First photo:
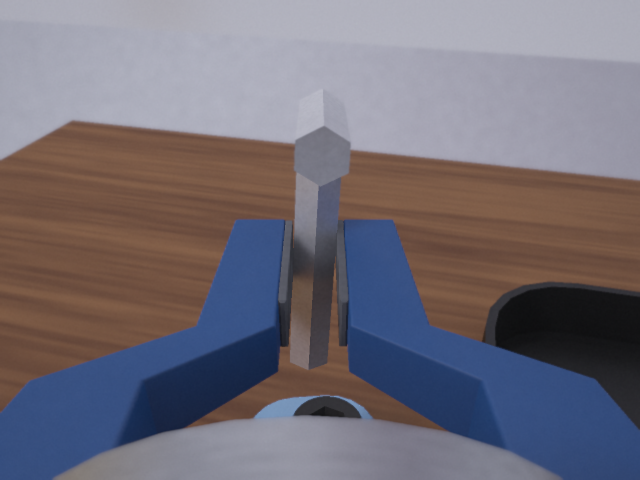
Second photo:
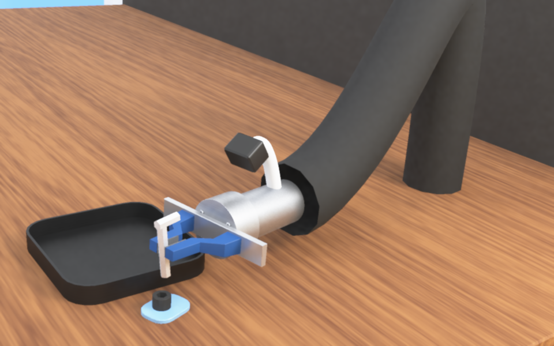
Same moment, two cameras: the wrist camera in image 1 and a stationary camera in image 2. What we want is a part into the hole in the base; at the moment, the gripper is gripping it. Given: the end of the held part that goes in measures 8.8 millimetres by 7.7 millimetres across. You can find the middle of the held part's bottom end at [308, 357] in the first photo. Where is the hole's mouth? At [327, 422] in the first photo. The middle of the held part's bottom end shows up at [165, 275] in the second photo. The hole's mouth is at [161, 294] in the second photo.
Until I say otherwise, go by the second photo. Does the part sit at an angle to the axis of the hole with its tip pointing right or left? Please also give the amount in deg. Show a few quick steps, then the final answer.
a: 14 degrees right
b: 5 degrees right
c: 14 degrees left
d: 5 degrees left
Tip at [165, 275]
50 mm back along its center line: [161, 224]
If it were straight, that would be at [166, 223]
The difference has a component of 4.9 px left
At about 1.21 px/mm, that's 4.9 / 1.21 = 4.0 mm
Its tail end leans asin(4.0 / 50) = 5° that way, so its tip points right
Answer: b
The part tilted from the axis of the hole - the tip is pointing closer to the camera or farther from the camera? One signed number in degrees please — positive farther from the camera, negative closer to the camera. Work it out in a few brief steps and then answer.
If it were straight, the part would be seen about 60° from end-on
It's seen about 59° from end-on
Its tail end leans 60 - 59 = 1° closer to the camera, so its tip points farther from the camera
Answer: +1
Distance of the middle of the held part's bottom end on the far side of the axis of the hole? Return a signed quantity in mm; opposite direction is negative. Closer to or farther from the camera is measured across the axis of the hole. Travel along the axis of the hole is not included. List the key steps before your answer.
The second photo: tip at [165, 275], hole at [161, 294]
The first photo: tip at [308, 357], hole at [327, 422]
Let g be the gap along the axis, d the offset away from the second photo's camera, and s the offset to the right in the second photo
s ≈ 3.2 mm
In the second photo it looks 16.1 mm out along the axis: 0.85 g + 0.52 d = 16.1
In the first photo it looks 12.7 mm out along the axis: 0.64 g - 0.49 d - 0.59 s = 12.7
Solving: g = 20.7 mm, d = -2.8 mm
Answer: -2.8
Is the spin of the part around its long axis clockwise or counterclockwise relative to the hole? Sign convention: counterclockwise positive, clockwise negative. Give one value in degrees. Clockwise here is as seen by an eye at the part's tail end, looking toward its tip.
-6
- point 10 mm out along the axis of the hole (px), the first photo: [327, 391]
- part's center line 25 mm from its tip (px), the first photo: [314, 253]
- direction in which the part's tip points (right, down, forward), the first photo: [-0.05, 0.88, 0.47]
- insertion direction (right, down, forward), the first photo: [-0.01, 0.85, 0.53]
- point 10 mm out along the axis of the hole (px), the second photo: [161, 284]
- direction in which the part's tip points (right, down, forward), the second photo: [0.01, 0.92, 0.39]
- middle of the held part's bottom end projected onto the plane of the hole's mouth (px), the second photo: [165, 296]
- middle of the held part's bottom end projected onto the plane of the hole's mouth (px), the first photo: [308, 424]
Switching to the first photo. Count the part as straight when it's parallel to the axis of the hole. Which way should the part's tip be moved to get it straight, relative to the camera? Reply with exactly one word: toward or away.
away
